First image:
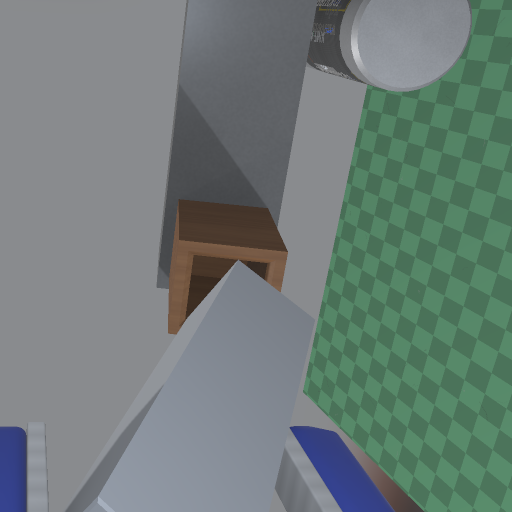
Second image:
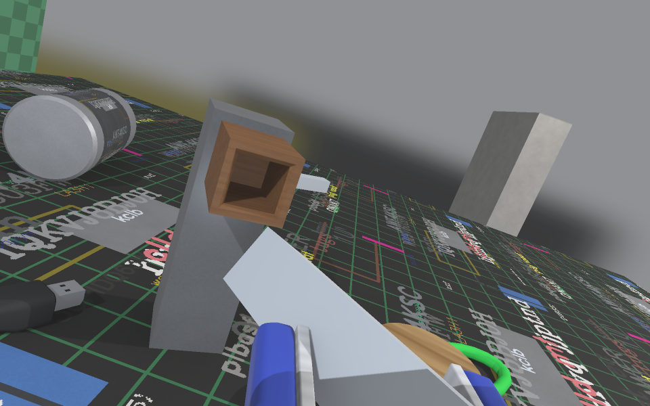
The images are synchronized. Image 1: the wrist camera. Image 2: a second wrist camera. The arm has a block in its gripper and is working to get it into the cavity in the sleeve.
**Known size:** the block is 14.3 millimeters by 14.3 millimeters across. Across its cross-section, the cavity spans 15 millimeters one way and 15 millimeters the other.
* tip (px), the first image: (248, 318)
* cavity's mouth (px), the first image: (225, 294)
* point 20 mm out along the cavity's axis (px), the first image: (234, 343)
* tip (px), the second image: (265, 266)
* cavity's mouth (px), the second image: (257, 186)
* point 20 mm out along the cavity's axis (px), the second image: (271, 212)
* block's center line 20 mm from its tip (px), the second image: (314, 317)
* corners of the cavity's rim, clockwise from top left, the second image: (239, 153), (291, 167), (275, 215), (224, 204)
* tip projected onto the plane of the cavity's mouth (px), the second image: (247, 217)
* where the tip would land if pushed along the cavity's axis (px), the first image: (232, 250)
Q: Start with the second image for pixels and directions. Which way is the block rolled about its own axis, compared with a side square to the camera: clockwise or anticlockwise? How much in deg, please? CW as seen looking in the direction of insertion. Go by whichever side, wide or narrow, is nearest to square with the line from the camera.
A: 8° anticlockwise
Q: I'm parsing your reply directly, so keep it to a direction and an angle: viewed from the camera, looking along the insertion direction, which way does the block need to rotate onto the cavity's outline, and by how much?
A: counterclockwise 28°
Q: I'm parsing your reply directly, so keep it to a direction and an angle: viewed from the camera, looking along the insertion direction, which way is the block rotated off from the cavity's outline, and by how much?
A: clockwise 28°
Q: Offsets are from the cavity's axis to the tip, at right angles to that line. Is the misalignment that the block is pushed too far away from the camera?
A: Yes
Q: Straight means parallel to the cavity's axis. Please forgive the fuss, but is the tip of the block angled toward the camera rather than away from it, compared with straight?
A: Yes
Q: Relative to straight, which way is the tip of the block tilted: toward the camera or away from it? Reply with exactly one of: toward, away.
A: toward
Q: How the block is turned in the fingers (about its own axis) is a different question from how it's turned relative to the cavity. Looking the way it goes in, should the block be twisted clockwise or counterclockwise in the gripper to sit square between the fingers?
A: It should be twisted counterclockwise in the gripper.
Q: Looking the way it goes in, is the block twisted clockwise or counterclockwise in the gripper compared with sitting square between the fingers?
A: It's twisted clockwise in the gripper.
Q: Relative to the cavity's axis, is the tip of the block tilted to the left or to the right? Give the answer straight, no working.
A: left
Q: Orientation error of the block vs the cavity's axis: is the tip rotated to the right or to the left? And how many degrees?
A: 15° left
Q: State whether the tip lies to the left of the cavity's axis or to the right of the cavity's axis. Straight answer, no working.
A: left
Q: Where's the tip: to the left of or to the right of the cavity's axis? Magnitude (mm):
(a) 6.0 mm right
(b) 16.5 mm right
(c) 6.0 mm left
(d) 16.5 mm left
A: c
